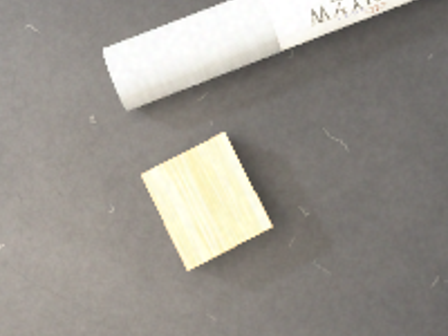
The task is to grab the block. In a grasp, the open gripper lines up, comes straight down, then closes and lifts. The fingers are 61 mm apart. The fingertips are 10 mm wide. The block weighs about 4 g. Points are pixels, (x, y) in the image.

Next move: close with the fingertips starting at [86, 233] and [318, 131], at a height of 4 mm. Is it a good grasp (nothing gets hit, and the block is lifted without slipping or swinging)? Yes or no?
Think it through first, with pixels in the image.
Way in: clear.
The fingers overlap it by 8 mm from their tips.
Width at the pads: 21 mm
Once gripped, the pads press on it head-on.
Weight: about 4 g
Center of mass: [207, 201], 5 mm horizontally from the middle of where it's gripped
The pads can hold that.
Answer: Yes
